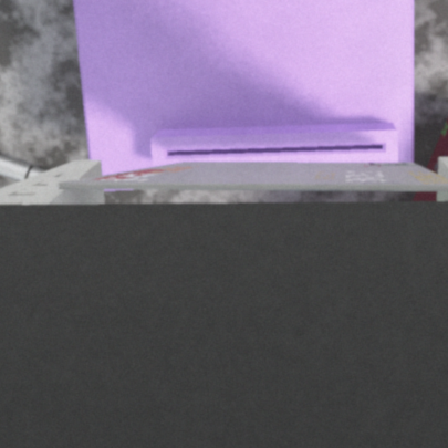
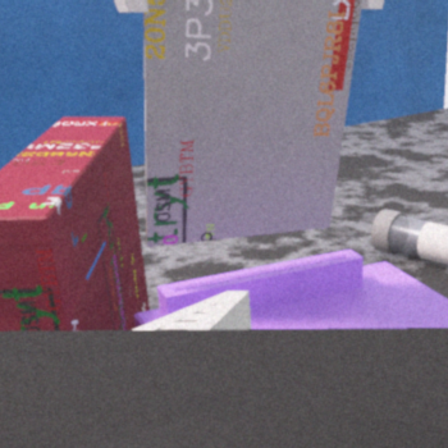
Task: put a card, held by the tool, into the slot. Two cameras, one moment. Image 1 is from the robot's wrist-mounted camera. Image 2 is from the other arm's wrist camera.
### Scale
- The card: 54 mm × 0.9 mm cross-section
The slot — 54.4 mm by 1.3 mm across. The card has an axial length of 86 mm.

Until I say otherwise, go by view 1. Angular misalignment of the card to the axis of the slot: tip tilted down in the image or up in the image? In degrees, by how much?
Down, 11°
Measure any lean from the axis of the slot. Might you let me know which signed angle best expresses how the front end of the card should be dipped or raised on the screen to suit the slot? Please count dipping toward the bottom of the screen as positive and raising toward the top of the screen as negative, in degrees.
-11°
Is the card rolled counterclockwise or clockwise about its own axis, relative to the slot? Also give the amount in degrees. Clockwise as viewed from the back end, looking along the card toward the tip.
Clockwise, 2°
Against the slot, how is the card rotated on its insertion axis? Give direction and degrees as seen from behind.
Clockwise 2°
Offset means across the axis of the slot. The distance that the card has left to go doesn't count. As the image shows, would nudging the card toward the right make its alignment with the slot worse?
Yes
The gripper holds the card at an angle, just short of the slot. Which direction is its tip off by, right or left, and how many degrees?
Right, 3 degrees
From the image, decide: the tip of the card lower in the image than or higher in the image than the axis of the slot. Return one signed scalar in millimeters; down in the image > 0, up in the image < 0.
+0.6
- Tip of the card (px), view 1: [297, 163]
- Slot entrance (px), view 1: [274, 150]
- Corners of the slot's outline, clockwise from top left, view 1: [170, 151], [378, 144], [379, 149], [170, 156]
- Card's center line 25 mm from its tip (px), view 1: [289, 168]
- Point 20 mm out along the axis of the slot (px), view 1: [271, 169]
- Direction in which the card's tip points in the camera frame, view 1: [0.05, -0.05, 1.00]
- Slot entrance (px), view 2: [266, 271]
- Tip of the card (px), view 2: [244, 236]
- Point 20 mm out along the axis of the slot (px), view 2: [263, 205]
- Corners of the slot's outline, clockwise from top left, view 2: [177, 287], [342, 255], [344, 256], [179, 289]
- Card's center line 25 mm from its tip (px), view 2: [250, 153]
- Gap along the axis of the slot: 11.6 mm
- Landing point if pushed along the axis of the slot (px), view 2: [246, 274]
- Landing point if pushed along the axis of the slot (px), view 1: [298, 152]
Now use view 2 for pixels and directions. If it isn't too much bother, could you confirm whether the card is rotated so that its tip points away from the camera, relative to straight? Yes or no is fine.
Yes
